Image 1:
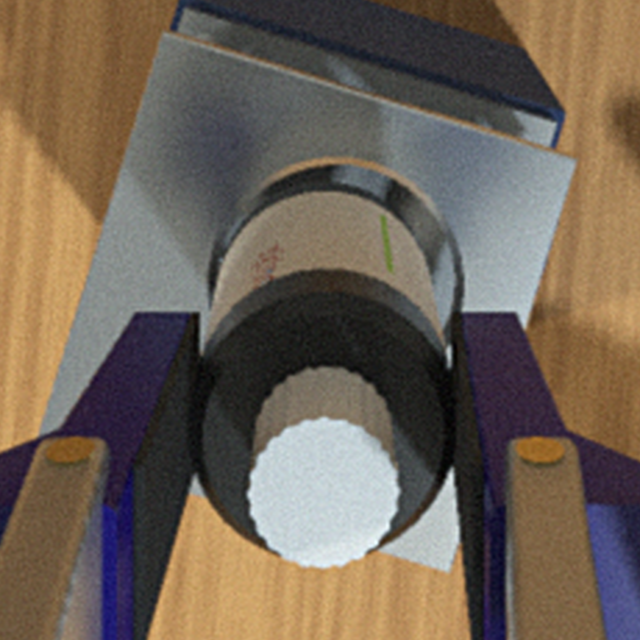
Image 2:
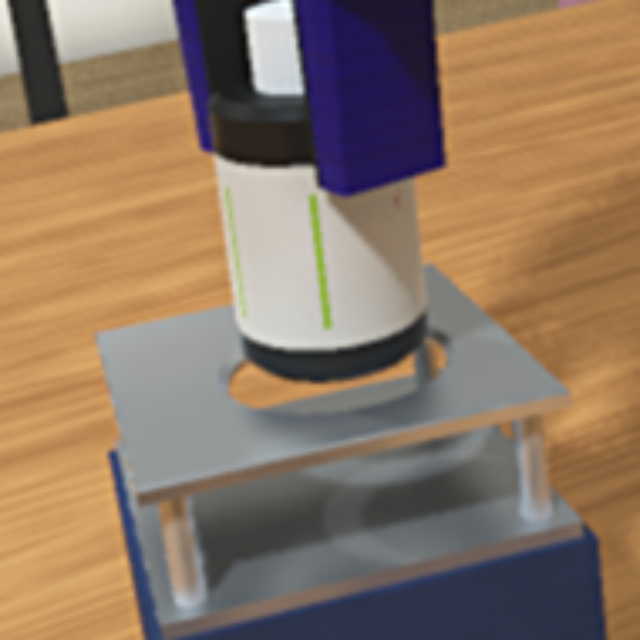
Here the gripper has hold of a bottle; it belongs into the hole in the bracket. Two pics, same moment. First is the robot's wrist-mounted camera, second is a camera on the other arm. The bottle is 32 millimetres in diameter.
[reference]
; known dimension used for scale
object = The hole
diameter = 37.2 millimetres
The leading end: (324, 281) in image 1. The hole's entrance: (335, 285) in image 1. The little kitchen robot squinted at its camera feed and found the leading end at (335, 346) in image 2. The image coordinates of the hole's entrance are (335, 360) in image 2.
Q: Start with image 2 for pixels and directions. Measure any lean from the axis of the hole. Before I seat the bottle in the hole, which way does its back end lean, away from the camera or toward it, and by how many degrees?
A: Toward the camera, by 1.9 degrees.
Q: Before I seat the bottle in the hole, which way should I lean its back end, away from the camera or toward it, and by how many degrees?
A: Away from the camera, by 1.9 degrees.
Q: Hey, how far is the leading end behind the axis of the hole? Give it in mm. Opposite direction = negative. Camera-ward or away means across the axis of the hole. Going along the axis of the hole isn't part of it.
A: 2
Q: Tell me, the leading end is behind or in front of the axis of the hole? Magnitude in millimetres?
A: behind, 2 mm
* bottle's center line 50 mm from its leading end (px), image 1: (323, 450)
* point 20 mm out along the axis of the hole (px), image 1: (331, 341)
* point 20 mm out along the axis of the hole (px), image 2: (320, 249)
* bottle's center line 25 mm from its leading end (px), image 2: (319, 208)
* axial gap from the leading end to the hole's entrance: 2 mm
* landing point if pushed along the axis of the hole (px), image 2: (337, 355)
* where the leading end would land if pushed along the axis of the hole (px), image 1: (324, 277)
